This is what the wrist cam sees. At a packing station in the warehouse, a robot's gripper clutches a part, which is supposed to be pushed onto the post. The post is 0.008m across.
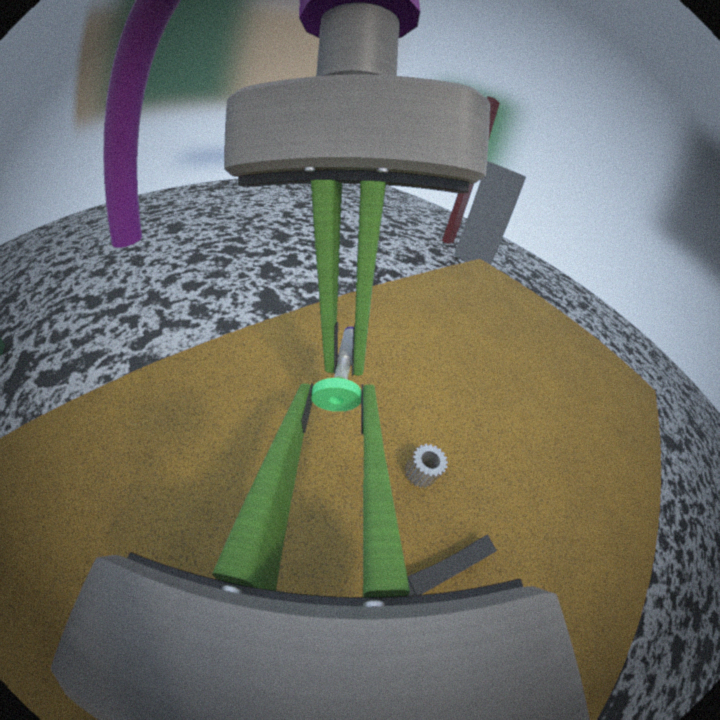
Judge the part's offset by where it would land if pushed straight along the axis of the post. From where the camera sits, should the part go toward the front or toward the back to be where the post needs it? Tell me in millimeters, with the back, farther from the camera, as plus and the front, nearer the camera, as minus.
+4 mm
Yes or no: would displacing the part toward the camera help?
No
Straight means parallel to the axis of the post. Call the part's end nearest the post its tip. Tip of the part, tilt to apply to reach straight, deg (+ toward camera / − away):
-12°
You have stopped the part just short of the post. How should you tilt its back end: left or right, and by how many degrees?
Left, 8°
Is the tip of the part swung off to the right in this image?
No.
